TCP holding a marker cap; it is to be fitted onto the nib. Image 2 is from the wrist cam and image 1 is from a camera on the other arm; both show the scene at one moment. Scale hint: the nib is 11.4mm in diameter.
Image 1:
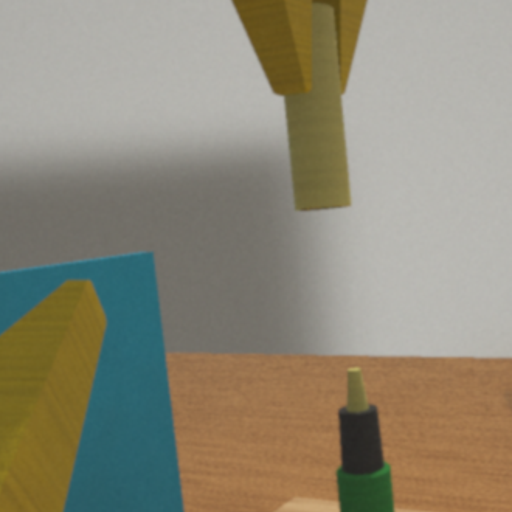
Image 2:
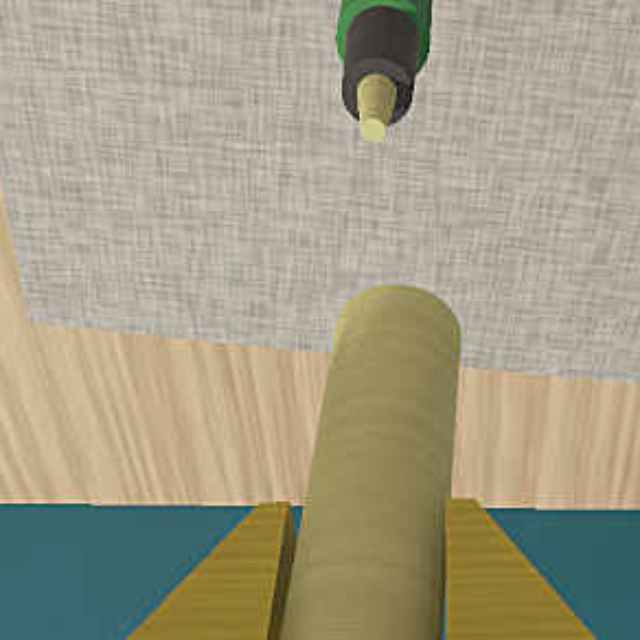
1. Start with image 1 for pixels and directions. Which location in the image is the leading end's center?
(323, 208)
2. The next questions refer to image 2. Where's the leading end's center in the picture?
(398, 333)
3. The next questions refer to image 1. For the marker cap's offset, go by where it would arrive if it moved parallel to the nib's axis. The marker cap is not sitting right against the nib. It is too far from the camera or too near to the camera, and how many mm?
Too near to the camera, by 4 mm.
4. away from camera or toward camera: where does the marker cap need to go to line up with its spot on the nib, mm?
away from camera, 4 mm
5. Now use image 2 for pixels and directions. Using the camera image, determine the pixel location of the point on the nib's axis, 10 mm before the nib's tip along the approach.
(368, 169)
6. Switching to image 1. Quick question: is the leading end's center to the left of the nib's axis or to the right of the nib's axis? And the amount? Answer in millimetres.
left, 4 mm
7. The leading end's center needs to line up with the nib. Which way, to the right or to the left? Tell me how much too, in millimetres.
right, 4 mm
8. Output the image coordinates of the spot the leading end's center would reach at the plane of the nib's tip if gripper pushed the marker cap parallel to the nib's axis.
(338, 374)
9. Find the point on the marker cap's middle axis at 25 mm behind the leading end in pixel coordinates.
(313, 106)
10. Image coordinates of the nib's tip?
(354, 369)
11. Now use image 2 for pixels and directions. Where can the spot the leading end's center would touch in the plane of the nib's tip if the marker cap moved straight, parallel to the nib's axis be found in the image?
(411, 141)
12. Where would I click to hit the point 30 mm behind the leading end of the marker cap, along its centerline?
(373, 539)
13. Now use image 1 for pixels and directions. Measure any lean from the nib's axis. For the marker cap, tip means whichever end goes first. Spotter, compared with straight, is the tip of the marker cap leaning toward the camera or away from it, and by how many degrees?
Toward the camera, 2.7°
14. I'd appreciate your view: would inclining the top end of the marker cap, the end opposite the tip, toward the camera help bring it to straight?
Yes
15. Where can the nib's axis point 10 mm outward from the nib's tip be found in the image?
(350, 331)
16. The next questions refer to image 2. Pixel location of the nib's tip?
(373, 130)
